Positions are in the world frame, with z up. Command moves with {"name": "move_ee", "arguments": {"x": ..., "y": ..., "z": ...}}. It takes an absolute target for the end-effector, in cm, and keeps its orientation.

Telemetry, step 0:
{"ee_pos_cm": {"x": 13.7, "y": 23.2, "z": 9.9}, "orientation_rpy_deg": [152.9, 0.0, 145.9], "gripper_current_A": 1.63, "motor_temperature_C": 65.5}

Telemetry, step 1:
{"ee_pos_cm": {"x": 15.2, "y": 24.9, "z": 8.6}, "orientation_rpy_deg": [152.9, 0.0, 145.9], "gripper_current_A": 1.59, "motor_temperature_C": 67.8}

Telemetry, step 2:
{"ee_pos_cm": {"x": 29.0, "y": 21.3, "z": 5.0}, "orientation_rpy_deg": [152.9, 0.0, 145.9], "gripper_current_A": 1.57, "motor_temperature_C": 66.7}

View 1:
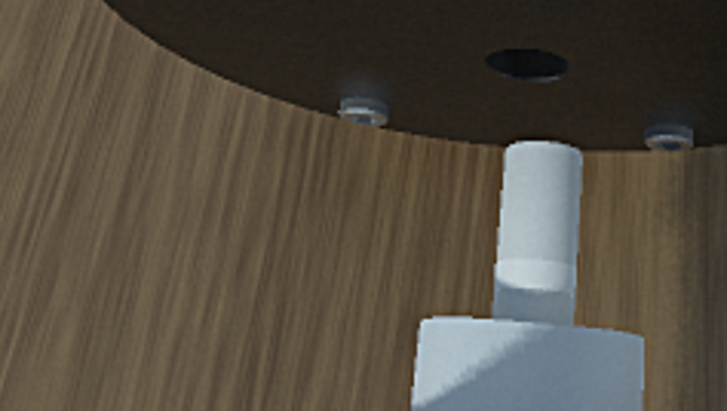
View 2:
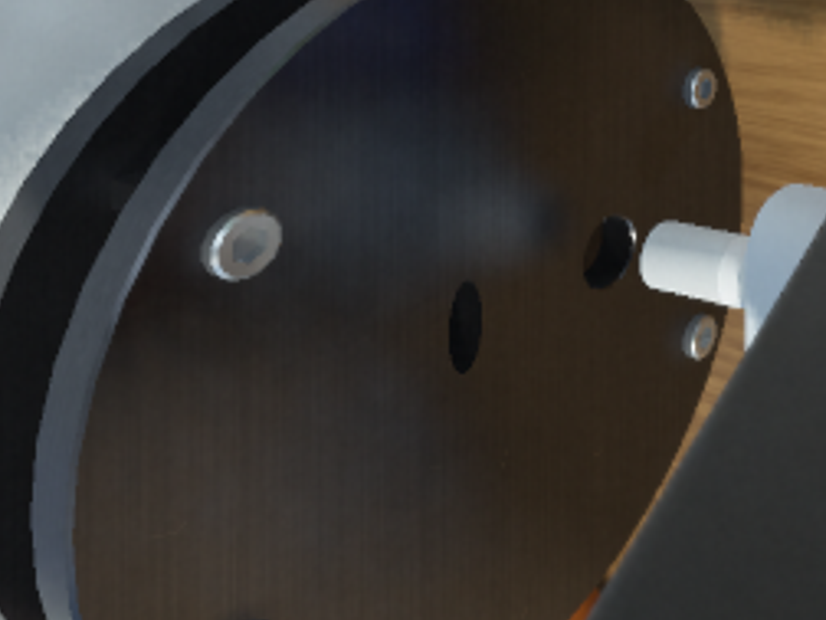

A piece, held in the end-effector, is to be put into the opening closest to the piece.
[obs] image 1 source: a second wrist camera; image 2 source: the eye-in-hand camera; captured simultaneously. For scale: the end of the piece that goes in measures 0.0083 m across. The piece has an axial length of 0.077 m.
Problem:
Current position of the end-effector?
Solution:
{"x": 29.0, "y": 21.3, "z": 5.0}
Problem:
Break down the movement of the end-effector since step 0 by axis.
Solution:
{"x": 15.3, "y": -1.9, "z": -4.9}
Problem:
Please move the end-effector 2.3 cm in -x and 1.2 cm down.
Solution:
{"name": "move_ee", "arguments": {"x": 26.7, "y": 21.3, "z": 3.8}}
